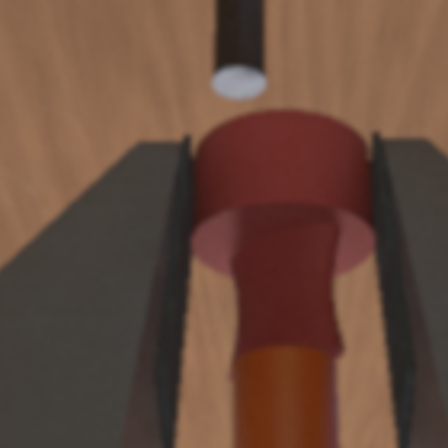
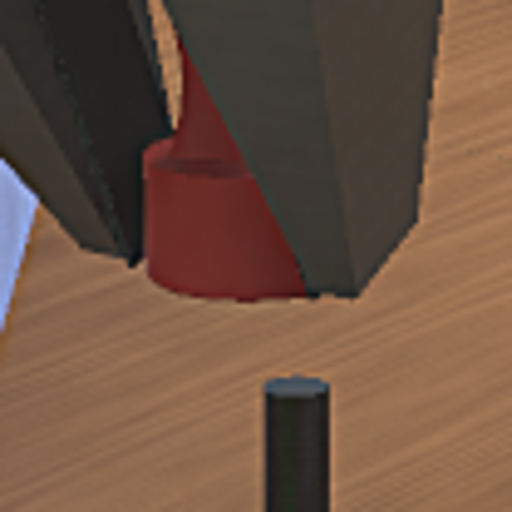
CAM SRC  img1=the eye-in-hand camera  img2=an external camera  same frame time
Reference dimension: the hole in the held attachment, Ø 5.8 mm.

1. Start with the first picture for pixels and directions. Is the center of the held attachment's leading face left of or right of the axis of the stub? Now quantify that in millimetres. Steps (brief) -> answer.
Leading end at (282, 155), stub at (239, 83)
Gap along the axis ≈ 8.5 mm
Pushed straight on, it lands at (281, 83)
Its miss has a component of 42.0 px right
Scale that way ≈ 9.93 px/mm
Offset = 42.0 / 9.93 = 4.2 mm
Answer: right, 4.2 mm
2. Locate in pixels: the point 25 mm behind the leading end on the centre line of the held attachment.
(285, 402)
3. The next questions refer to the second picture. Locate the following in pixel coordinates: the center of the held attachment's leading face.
(252, 274)
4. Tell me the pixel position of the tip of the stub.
(295, 386)
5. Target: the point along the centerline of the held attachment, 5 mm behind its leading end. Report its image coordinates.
(251, 212)
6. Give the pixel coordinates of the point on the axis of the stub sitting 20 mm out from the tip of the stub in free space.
(293, 139)
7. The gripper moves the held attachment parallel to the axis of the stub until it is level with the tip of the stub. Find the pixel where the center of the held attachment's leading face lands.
(253, 377)
